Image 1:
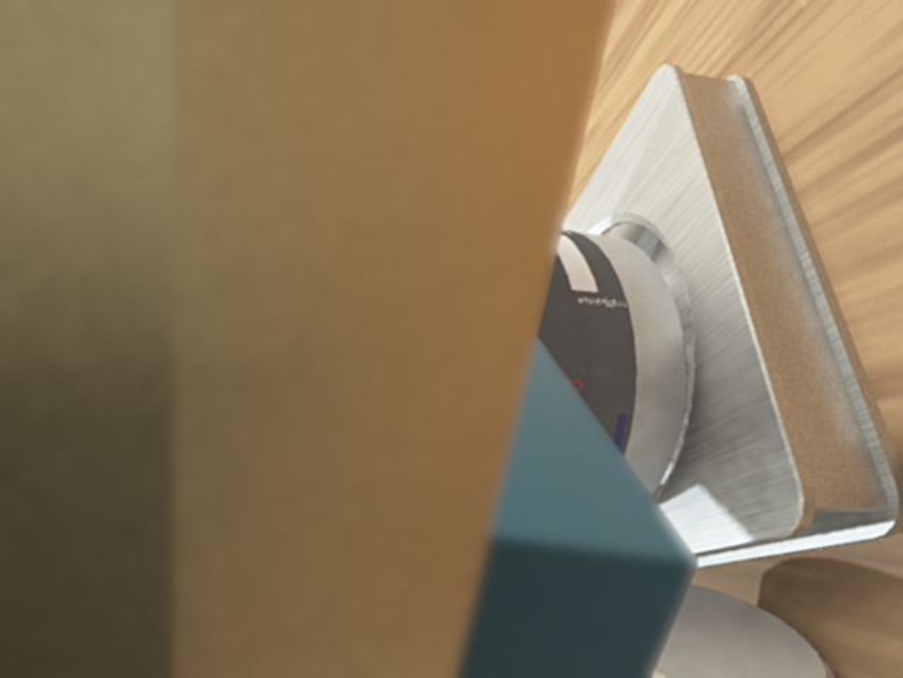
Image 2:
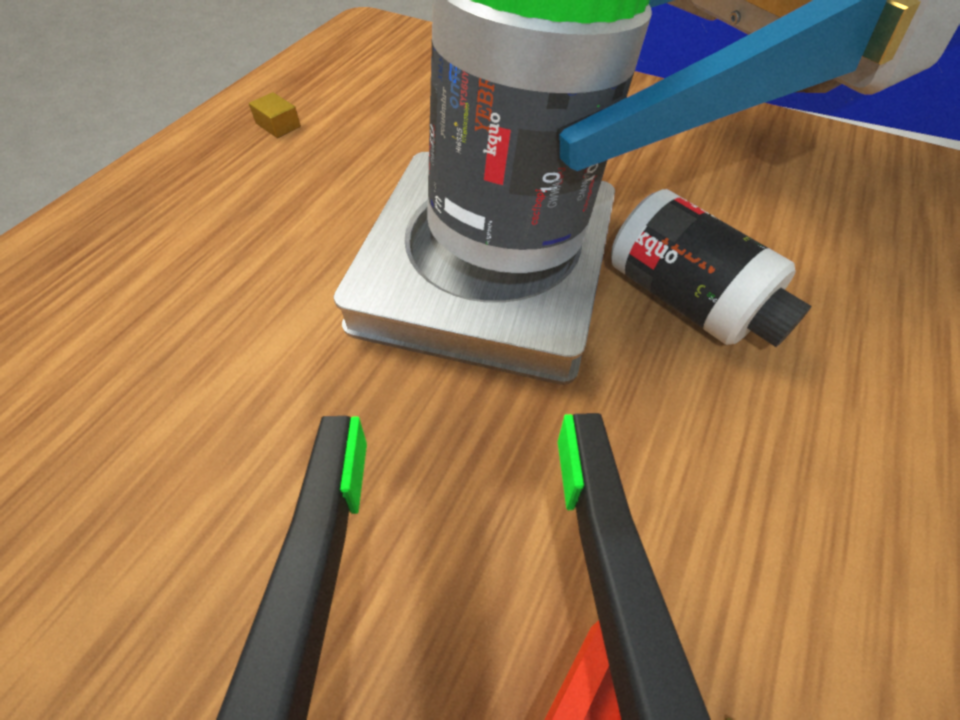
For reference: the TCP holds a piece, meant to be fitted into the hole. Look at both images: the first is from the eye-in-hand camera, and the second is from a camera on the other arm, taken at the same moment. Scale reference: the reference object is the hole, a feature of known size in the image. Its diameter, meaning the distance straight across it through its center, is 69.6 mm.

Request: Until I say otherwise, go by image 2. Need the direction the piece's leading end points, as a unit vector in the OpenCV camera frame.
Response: [-0.10, 0.65, 0.76]
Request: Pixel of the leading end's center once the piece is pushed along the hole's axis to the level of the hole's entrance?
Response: x=505, y=231
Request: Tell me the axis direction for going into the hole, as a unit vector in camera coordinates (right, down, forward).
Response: [-0.01, 0.58, 0.81]
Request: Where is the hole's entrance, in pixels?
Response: x=493, y=235
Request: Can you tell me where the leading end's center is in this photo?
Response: x=505, y=224
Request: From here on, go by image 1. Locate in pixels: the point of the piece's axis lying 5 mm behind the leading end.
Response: x=576, y=375
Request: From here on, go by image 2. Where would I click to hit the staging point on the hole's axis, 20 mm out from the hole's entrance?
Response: x=494, y=195
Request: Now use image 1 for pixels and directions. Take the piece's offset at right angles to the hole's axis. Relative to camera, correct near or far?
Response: Far
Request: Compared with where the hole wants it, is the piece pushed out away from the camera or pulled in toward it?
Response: Pulled in
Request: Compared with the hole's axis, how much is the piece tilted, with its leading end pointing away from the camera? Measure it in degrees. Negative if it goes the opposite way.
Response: 7.3
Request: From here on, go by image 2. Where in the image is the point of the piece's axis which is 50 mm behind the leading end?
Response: x=525, y=101
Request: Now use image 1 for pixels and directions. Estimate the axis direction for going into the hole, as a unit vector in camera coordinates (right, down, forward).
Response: [0.98, 0.06, 0.20]
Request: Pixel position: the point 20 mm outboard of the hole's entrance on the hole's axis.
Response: x=523, y=362
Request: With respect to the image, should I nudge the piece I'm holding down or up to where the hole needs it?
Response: up
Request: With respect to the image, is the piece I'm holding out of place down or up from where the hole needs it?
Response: down
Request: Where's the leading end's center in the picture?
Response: x=595, y=376
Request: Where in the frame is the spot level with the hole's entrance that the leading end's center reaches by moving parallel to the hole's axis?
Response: x=610, y=377
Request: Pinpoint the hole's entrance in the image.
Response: x=601, y=366
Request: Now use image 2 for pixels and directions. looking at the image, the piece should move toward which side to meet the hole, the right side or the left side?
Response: the left side
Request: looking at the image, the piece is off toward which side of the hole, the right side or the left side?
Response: the right side
